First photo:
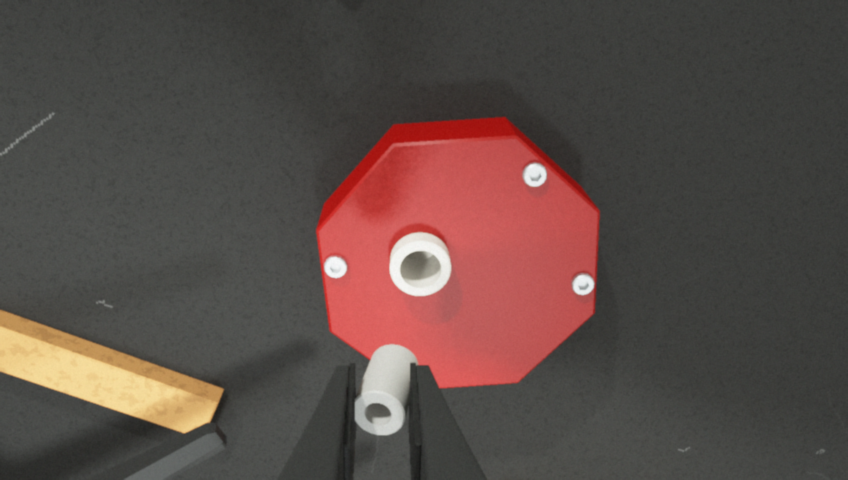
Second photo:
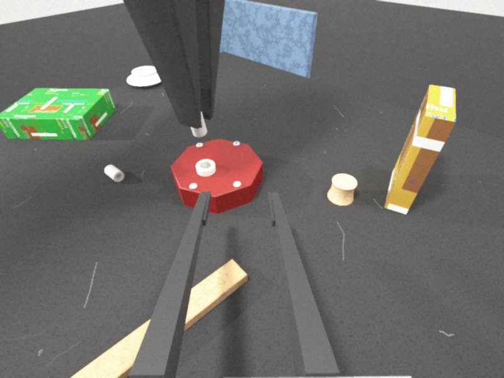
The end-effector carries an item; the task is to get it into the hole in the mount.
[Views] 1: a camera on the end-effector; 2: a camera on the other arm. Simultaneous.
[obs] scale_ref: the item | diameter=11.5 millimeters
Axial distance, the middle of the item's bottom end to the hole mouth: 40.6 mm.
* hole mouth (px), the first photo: (420, 269)
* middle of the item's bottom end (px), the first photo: (394, 365)
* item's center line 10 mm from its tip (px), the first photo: (385, 391)
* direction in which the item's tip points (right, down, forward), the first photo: [0.15, -0.39, 0.91]
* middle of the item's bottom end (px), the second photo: (200, 132)
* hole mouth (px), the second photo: (205, 164)
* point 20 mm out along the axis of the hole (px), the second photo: (202, 147)
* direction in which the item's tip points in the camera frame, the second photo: [0.09, 0.60, 0.80]
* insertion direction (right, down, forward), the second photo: [0.01, 0.73, 0.69]
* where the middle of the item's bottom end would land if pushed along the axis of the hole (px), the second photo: (206, 170)
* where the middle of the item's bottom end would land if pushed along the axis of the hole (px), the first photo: (395, 285)
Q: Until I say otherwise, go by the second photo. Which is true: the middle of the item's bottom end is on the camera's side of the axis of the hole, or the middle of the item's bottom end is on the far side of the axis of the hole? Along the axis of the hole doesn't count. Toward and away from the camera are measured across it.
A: camera's side
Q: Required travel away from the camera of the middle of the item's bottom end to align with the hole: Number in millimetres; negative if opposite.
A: 8.8
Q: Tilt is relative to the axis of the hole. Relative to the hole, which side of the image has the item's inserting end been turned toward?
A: Right
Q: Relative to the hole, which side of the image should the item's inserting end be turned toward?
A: Left
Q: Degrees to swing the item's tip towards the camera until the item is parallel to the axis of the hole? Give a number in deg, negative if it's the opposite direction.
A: 9
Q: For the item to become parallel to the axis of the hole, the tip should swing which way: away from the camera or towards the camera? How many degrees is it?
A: 9° towards
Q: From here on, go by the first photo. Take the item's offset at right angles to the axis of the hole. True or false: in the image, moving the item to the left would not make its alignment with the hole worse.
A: False
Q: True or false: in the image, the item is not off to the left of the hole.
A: False
